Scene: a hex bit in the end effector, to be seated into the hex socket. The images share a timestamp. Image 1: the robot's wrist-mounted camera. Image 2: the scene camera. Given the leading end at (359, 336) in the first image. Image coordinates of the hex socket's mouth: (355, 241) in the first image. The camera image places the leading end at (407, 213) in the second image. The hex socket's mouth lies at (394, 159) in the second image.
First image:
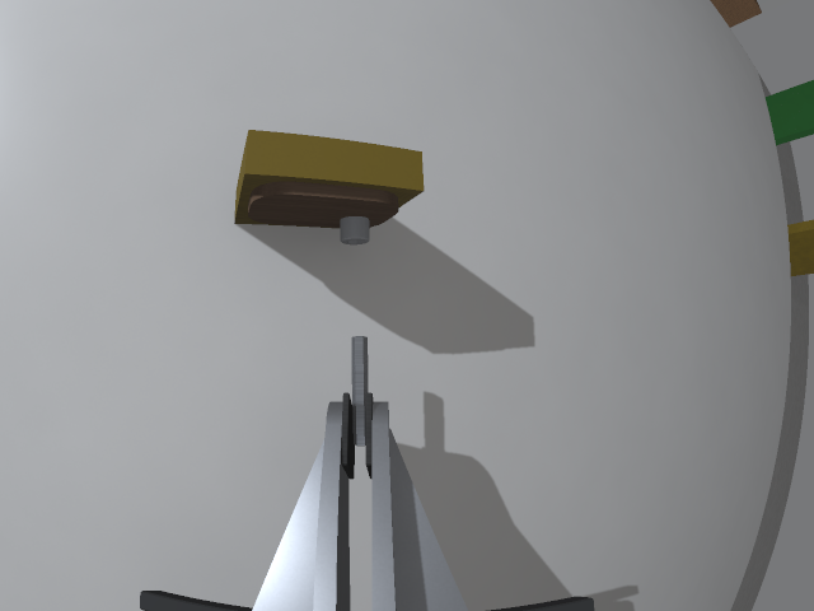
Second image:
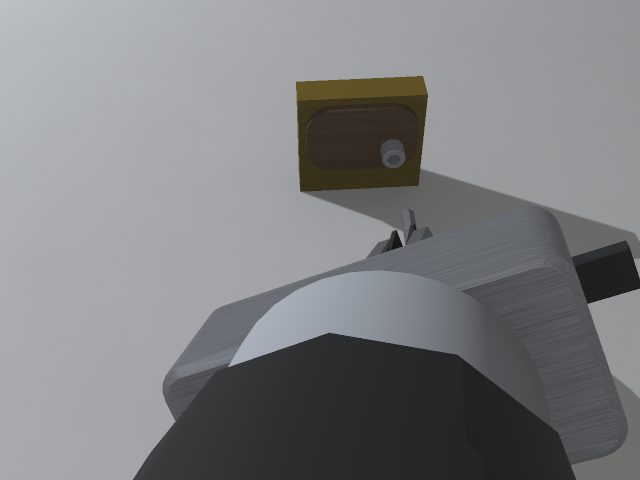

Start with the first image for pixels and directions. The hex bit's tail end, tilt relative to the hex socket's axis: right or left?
left

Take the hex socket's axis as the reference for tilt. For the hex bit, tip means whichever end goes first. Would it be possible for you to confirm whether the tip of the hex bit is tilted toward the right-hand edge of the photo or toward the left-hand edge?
It is tilted toward the right-hand edge.

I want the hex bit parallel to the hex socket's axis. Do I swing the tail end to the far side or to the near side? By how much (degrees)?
far side, 1.5 degrees

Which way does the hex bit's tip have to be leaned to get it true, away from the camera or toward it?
Toward

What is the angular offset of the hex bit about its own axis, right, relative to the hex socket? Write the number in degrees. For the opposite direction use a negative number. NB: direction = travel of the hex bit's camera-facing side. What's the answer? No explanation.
-23.8

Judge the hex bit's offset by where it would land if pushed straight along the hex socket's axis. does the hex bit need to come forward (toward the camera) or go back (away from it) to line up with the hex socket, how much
forward, 1.0 mm

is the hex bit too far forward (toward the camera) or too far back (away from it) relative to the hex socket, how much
too far back, 1.0 mm
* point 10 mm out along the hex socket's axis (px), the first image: (355, 273)
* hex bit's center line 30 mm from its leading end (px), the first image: (361, 433)
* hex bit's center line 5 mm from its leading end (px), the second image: (408, 222)
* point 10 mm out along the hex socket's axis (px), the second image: (397, 176)
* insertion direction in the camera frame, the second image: [-0.07, -0.71, 0.70]
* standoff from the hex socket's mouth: 0.0291 m
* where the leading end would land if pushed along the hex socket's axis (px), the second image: (396, 161)
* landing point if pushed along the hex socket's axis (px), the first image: (357, 242)
